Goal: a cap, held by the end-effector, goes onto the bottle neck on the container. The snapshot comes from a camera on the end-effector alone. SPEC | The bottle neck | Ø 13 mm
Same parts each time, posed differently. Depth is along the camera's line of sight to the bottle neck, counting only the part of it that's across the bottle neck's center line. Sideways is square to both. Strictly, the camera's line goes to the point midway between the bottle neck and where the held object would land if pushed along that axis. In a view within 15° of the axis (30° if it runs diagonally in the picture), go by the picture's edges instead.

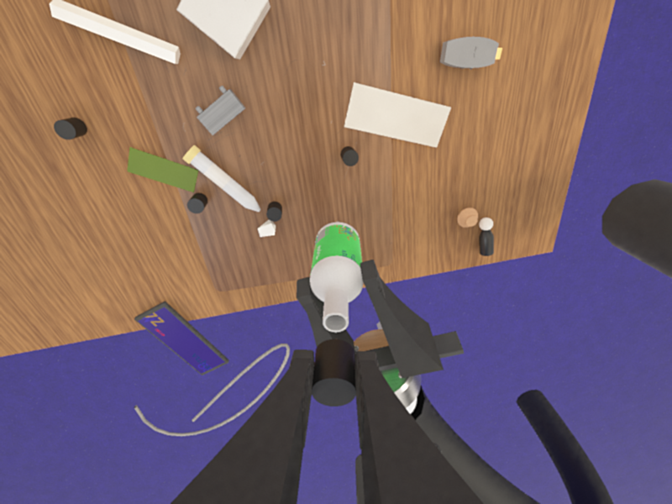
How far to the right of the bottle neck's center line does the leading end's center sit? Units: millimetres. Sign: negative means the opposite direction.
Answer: 0.0
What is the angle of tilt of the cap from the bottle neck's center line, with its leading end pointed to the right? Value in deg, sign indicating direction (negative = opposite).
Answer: 0.0
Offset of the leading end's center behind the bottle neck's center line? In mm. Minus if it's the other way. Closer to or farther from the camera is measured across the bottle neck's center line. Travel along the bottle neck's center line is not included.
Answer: 0.0
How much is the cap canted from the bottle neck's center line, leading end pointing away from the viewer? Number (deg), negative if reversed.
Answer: 0.0
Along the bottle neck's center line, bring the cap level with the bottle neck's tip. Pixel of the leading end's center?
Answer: (335, 322)
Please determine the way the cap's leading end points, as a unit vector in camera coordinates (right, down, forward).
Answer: [0.02, -0.51, 0.86]
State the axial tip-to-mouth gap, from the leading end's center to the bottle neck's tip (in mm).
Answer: 19.0 mm

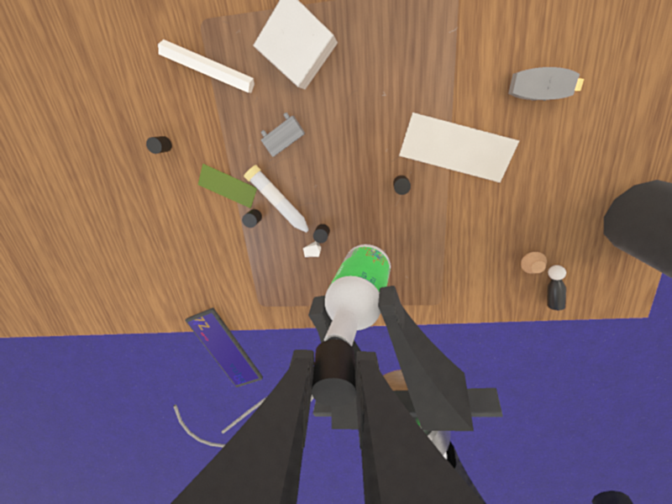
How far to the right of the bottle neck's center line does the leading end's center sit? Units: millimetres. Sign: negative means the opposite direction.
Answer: 0.2
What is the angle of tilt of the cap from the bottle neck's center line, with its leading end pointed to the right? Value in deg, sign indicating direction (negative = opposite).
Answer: -14.8
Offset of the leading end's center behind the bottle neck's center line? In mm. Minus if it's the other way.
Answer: 0.4
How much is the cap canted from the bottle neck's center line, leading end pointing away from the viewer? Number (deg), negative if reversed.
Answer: -2.3
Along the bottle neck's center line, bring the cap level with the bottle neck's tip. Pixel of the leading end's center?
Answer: (337, 346)
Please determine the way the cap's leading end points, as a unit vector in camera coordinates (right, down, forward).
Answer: [0.02, -0.51, 0.86]
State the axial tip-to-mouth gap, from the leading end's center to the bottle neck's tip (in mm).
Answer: 3.9 mm

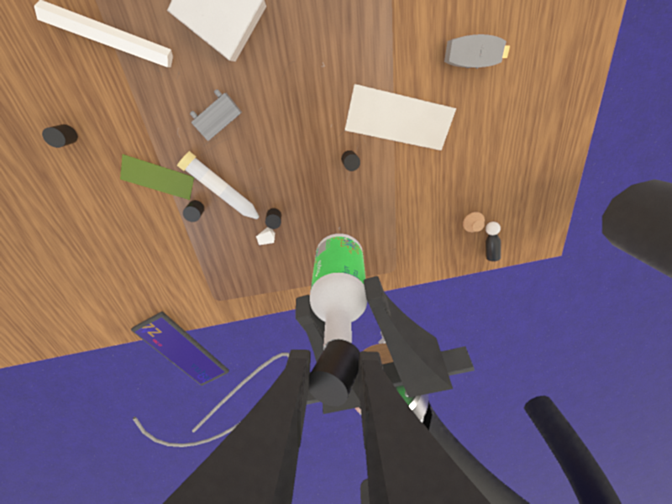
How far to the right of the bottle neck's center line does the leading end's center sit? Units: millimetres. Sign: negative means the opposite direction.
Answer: 2.8
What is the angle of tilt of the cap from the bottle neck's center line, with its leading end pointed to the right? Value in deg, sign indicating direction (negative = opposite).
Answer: 20.0
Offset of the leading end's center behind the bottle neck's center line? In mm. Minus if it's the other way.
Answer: -0.2
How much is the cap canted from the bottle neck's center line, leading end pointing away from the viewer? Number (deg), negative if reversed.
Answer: 5.9
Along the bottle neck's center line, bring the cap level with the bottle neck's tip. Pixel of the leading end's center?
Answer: (343, 348)
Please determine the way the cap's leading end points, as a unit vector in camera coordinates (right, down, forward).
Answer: [0.36, -0.39, 0.85]
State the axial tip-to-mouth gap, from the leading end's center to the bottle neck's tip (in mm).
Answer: 3.5 mm

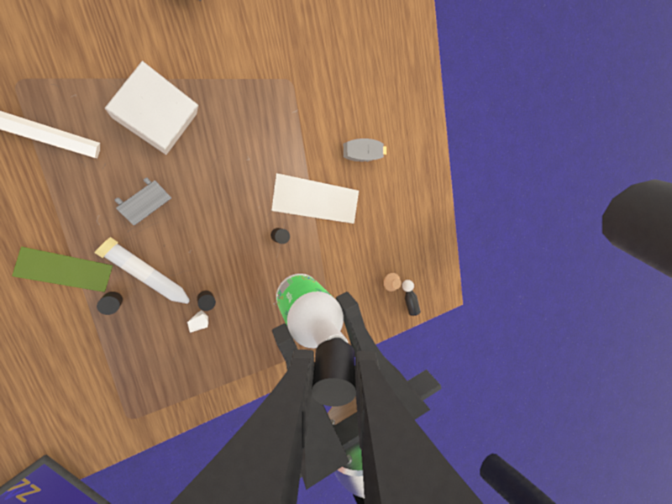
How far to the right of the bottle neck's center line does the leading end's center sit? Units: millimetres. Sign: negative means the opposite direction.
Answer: -1.4
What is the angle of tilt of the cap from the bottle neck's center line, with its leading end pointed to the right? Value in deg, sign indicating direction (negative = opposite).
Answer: 26.7
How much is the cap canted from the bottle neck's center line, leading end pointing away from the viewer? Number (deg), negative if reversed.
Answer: -9.3
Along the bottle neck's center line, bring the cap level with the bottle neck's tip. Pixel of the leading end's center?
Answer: (332, 348)
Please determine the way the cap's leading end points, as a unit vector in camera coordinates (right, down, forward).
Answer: [0.02, -0.51, 0.86]
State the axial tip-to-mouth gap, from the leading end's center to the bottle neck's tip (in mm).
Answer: 4.2 mm

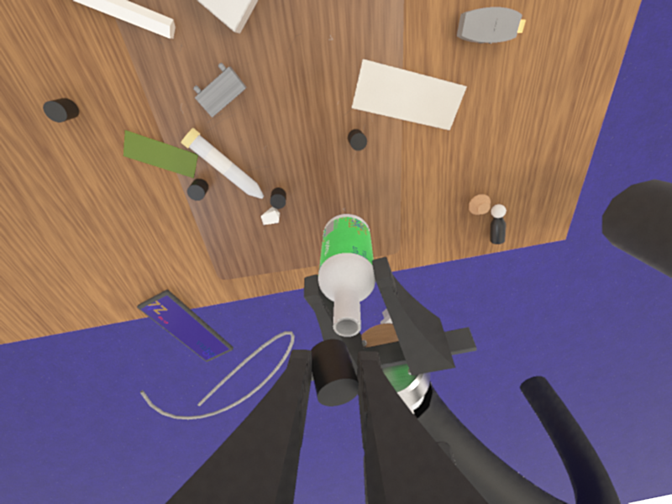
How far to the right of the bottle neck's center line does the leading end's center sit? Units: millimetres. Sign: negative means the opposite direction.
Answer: -8.4
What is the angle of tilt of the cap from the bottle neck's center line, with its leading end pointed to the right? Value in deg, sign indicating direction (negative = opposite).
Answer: -15.3
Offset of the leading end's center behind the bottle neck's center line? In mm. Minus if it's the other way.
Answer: 4.7
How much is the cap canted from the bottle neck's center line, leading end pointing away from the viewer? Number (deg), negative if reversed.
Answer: 0.3
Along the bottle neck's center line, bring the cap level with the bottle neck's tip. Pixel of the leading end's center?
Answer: (329, 333)
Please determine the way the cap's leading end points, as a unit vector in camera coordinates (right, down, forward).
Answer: [-0.24, -0.54, 0.81]
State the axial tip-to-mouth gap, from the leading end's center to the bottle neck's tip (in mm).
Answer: 10.6 mm
